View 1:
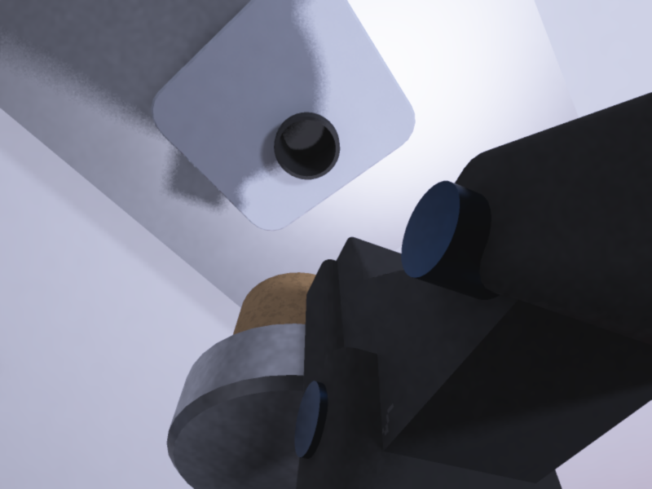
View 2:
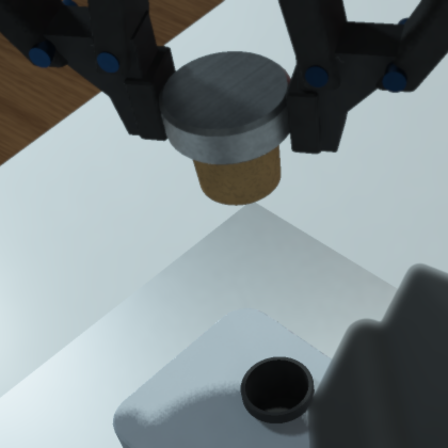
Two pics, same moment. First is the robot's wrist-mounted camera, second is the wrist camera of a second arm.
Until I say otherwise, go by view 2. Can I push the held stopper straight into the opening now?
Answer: Yes. It's lined up and straight, so guide it straight in.
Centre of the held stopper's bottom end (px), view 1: [298, 318]
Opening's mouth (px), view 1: [307, 149]
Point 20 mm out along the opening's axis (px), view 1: [306, 170]
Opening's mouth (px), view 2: [276, 385]
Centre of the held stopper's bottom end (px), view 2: [240, 176]
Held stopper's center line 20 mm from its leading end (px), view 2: [227, 103]
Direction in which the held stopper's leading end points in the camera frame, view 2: [0.08, 0.55, 0.83]
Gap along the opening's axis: 86 mm
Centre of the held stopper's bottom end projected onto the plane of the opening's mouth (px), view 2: [276, 385]
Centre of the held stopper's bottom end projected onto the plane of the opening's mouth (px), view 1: [307, 149]
